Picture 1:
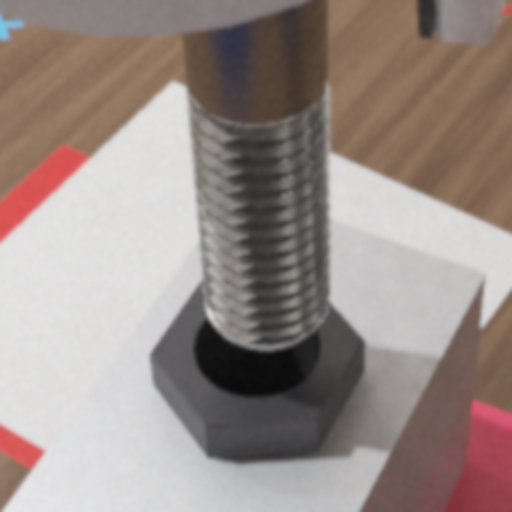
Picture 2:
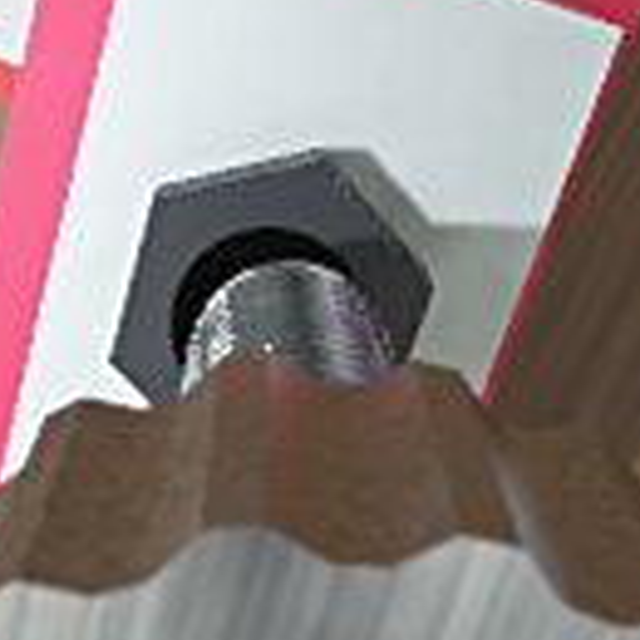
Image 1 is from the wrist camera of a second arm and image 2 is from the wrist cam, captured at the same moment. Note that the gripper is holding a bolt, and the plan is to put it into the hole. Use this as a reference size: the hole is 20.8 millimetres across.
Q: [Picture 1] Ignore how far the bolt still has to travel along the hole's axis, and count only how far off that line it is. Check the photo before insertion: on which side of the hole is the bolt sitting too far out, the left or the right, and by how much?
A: The right, 2 mm
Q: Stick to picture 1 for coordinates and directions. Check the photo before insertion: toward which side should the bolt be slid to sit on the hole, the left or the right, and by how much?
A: The left, 2 mm
